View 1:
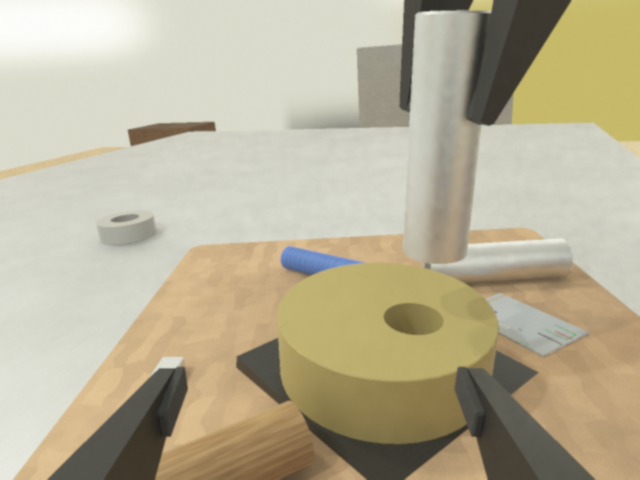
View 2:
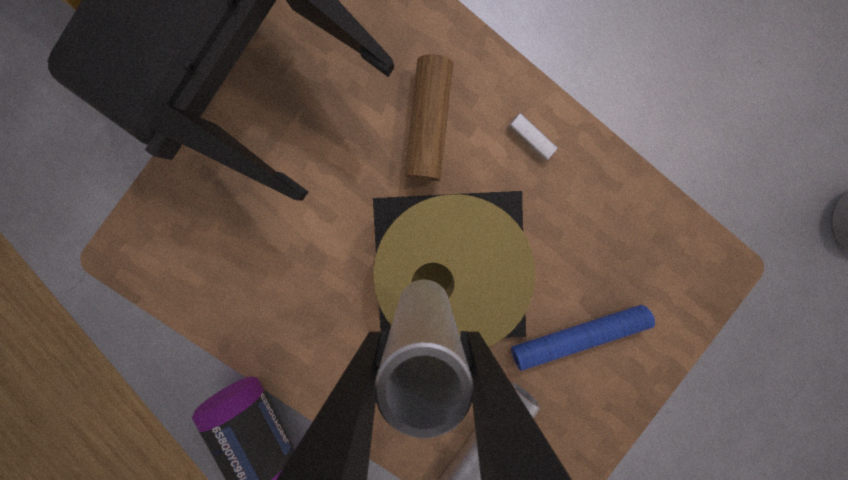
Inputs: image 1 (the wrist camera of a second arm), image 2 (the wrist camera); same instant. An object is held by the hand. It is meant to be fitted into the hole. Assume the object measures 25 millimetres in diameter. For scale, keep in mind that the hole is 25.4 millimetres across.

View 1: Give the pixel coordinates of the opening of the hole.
(413, 318)
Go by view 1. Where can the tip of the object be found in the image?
(434, 250)
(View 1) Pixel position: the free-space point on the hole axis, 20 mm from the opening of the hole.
(416, 276)
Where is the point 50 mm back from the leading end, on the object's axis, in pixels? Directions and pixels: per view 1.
(445, 122)
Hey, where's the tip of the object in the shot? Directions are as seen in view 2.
(424, 304)
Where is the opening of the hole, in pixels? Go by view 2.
(432, 284)
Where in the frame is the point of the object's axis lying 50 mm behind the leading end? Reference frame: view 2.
(424, 340)
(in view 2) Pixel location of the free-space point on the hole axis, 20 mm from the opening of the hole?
(433, 291)
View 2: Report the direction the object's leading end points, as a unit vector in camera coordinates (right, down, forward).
[0.00, -0.07, 1.00]
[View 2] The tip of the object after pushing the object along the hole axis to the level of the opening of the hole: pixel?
(424, 290)
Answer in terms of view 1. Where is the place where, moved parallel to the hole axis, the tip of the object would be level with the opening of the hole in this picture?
(428, 320)
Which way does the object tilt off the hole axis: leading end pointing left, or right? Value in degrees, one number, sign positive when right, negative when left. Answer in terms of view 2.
0
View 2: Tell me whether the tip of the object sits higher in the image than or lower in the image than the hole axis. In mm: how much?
lower, 4 mm
